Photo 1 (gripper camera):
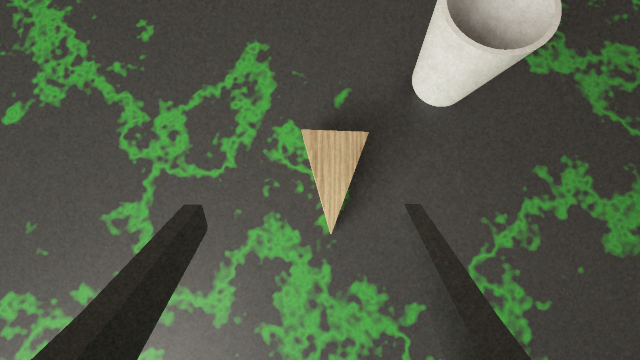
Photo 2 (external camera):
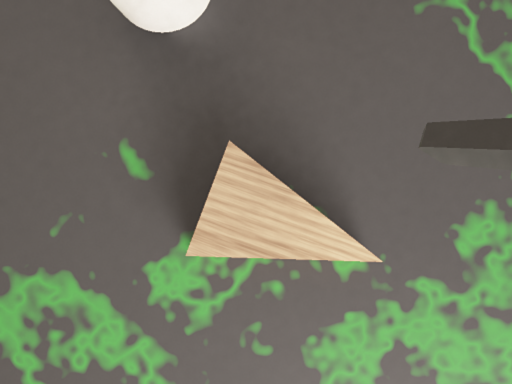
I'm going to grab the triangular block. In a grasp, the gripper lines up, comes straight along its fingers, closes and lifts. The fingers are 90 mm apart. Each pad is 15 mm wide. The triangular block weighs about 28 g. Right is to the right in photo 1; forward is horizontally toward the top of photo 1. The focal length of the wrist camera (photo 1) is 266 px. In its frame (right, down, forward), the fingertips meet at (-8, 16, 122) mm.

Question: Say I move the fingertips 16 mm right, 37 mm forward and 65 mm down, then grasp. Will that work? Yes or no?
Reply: Yes

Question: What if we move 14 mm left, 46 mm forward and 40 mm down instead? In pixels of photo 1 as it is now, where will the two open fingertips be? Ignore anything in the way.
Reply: (217, 147) and (357, 146)

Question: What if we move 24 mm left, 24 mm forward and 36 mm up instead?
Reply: (96, 139) and (354, 138)
